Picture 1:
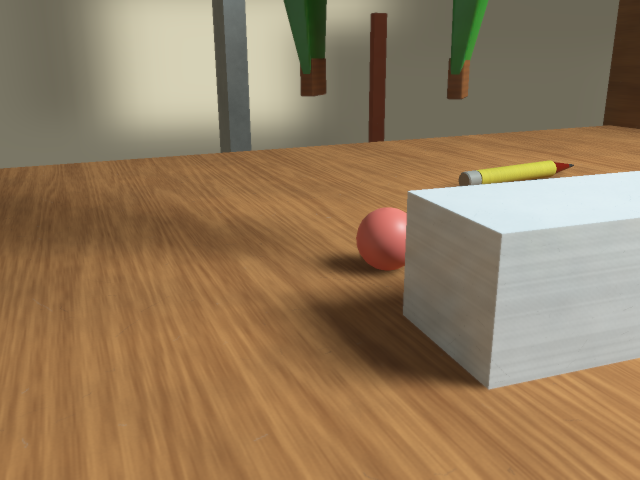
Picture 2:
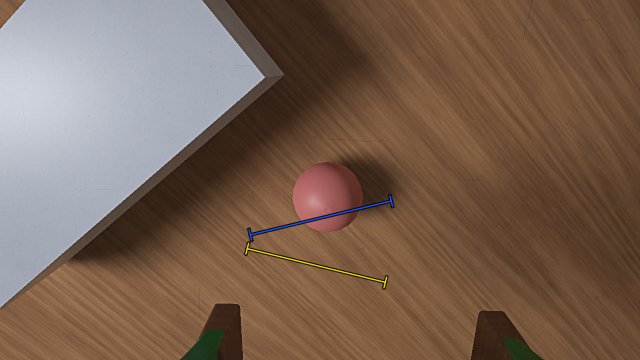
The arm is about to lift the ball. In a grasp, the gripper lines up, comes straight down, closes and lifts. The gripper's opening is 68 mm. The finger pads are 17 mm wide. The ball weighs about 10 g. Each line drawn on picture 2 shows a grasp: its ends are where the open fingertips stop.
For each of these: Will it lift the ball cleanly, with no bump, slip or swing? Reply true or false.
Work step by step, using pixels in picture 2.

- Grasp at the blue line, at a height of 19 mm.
Open fingertips: (250, 234) and (391, 200)
Way in: clear.
The fingers overlap it by 13 mm from their tips.
Width at the pads: 30 mm
Once gripped, the pads press on it about 10° from head-on.
Weight: about 10 g
Center of mass: (327, 196), 7 mm horizontally from the middle of where it's gripped
The pads can hold that.
Answer: true
